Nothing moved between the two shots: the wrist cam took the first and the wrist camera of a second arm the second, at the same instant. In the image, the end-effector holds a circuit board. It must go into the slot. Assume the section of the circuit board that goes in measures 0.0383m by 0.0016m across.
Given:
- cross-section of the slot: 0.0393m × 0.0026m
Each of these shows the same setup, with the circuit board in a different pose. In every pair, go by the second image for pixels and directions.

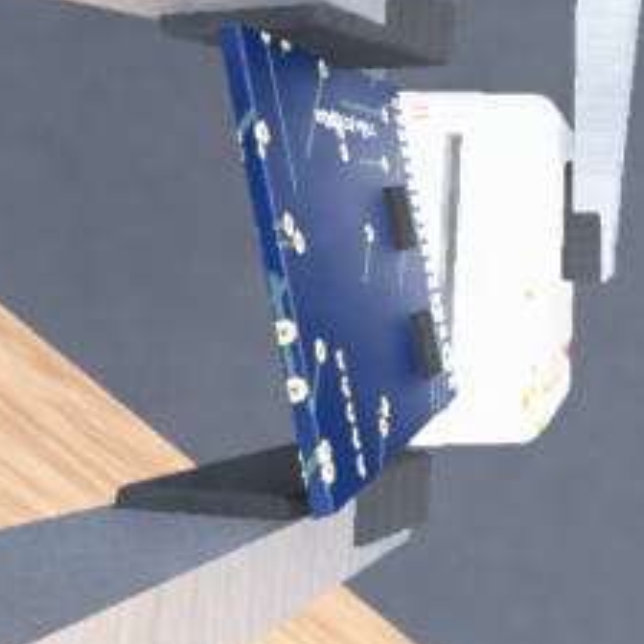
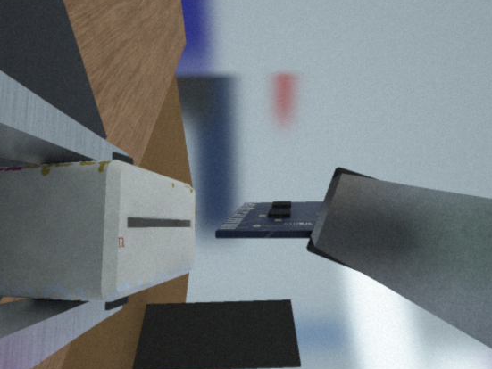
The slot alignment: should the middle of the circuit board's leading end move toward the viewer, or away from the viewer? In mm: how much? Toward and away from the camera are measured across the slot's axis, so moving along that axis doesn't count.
4 mm away
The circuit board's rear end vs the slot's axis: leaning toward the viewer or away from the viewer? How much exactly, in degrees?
3° away
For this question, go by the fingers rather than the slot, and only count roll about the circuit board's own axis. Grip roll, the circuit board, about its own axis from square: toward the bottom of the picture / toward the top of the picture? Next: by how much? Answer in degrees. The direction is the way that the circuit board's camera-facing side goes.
13° down

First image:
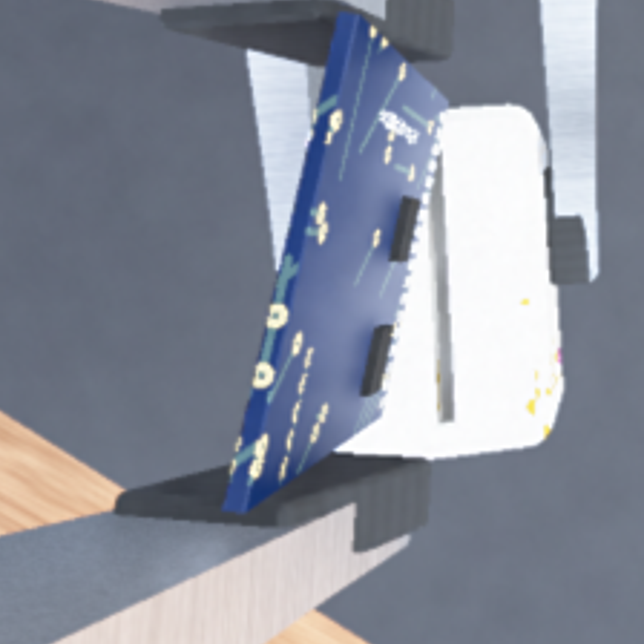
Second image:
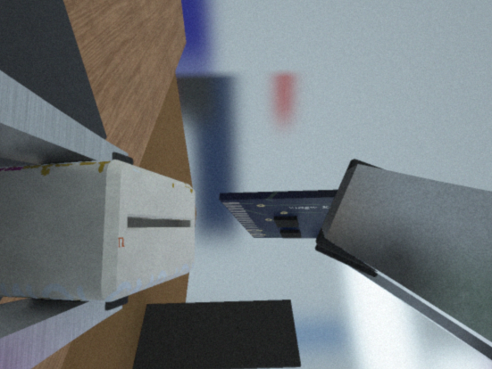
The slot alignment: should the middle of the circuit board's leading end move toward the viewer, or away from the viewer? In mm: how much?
4 mm away
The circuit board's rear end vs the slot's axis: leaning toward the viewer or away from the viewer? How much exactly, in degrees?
0°
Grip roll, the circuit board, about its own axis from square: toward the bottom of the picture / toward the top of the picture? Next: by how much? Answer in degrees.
8° up

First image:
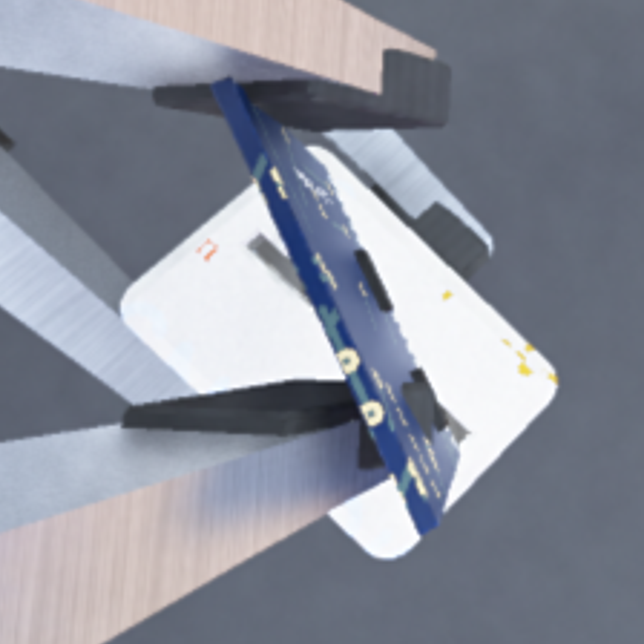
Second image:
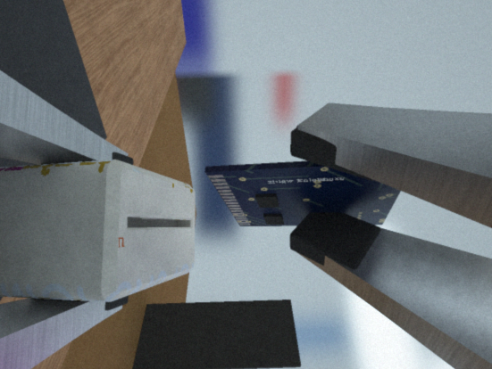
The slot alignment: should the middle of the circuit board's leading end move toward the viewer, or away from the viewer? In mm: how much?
2 mm toward
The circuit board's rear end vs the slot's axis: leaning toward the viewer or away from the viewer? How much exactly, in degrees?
0°
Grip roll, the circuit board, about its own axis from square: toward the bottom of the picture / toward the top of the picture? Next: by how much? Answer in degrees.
27° down

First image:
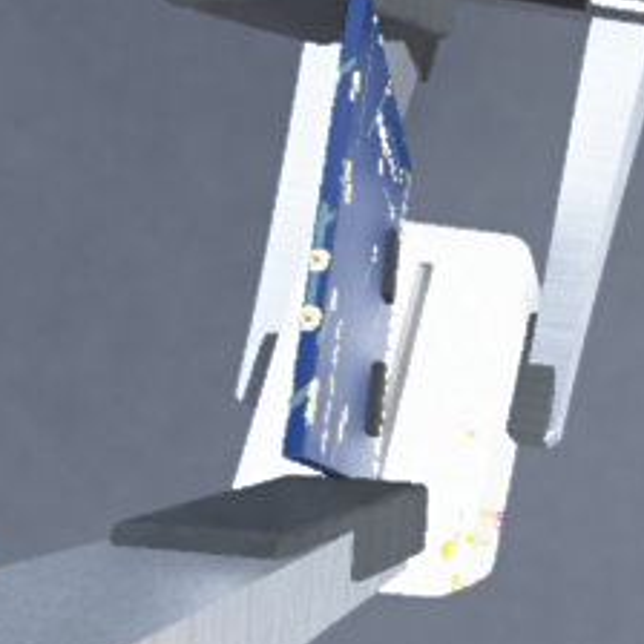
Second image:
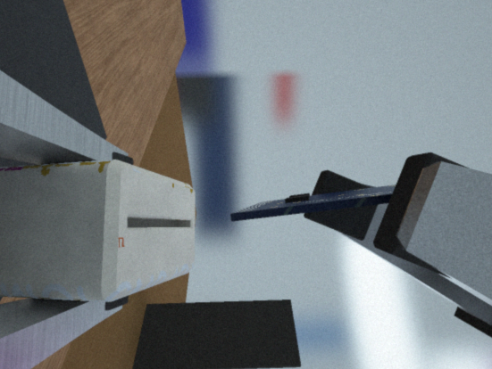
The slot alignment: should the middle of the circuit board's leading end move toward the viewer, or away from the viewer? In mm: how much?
6 mm away
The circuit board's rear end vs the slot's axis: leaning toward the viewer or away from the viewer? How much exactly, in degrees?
1° toward
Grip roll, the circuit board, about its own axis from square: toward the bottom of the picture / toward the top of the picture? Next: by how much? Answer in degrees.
1° up

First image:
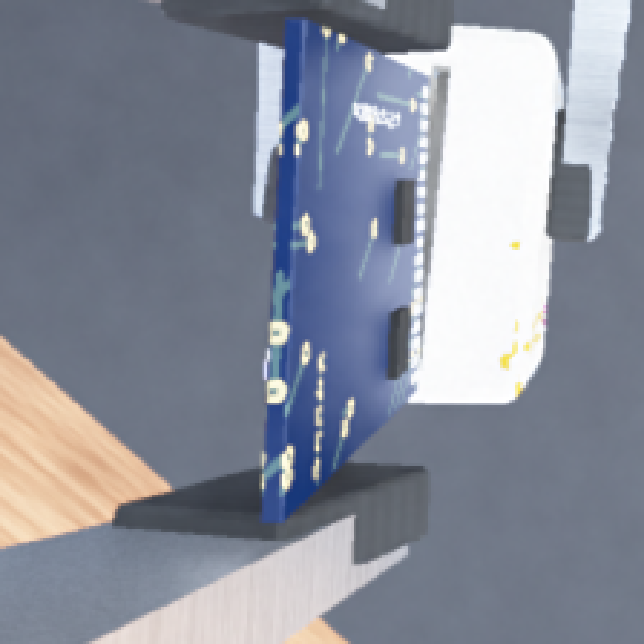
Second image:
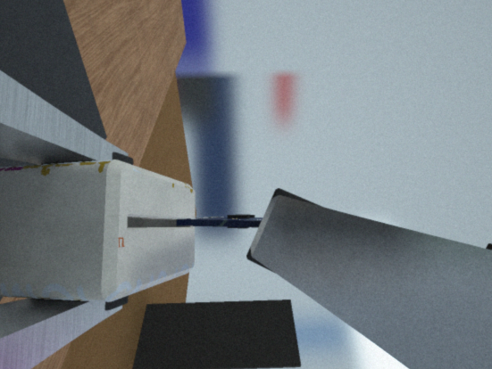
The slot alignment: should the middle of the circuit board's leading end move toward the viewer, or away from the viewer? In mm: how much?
3 mm toward
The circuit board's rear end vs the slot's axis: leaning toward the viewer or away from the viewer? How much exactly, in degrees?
5° away
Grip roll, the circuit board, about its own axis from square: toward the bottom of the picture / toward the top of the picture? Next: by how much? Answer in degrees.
0°

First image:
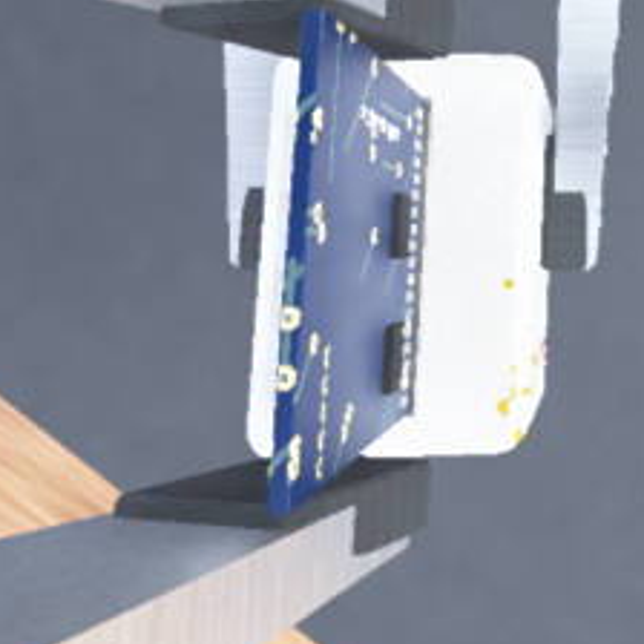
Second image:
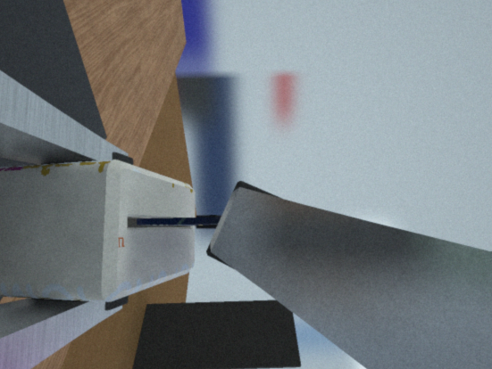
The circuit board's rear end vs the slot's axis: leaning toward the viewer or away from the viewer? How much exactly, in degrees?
0°
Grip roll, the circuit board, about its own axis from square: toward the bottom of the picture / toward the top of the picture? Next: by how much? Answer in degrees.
0°
